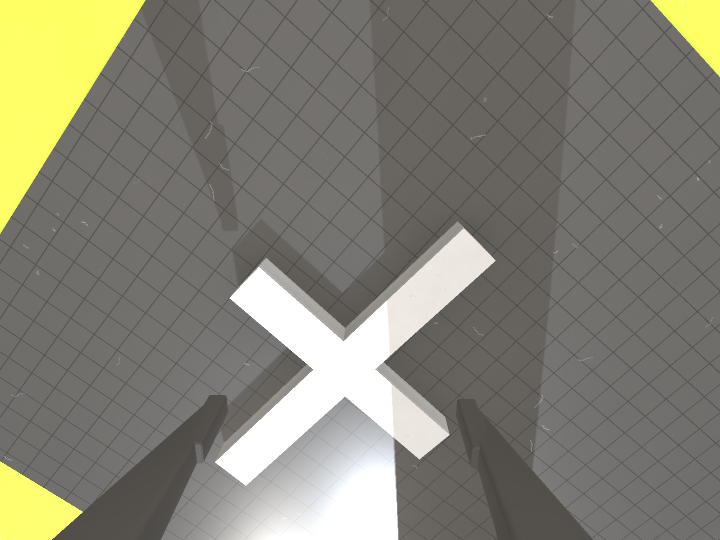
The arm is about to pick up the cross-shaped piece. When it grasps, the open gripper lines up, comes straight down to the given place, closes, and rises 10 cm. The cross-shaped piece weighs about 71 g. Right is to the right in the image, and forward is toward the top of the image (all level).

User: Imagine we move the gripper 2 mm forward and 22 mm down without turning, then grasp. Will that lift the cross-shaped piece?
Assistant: No
